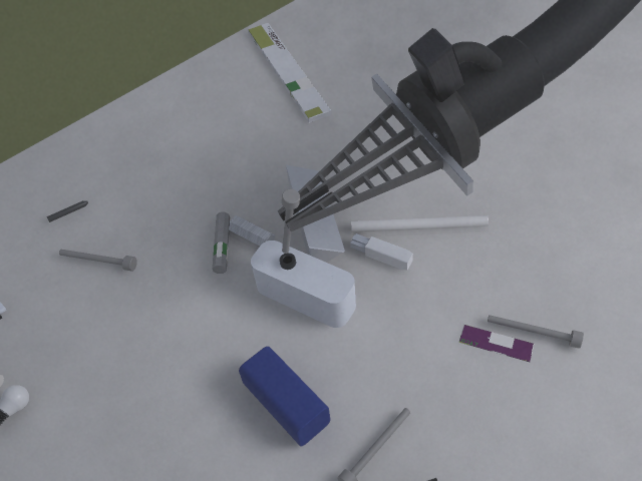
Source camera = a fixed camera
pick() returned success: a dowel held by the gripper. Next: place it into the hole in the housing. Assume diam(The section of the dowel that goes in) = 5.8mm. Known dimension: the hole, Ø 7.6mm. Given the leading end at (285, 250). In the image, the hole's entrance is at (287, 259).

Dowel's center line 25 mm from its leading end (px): (287, 233)
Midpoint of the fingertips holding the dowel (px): (284, 221)
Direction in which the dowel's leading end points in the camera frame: [-0.09, 0.55, 0.83]
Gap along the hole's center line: 10.5 mm
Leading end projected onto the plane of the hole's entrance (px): (286, 258)
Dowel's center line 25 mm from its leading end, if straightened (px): (282, 231)

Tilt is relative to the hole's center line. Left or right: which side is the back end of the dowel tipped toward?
Right

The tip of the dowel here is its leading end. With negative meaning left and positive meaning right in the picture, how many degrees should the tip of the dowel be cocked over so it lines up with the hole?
9°

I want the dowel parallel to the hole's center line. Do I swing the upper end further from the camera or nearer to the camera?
Further

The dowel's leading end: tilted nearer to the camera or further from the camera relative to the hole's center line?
Further
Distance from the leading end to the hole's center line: 1.0 mm
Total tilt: 10 degrees
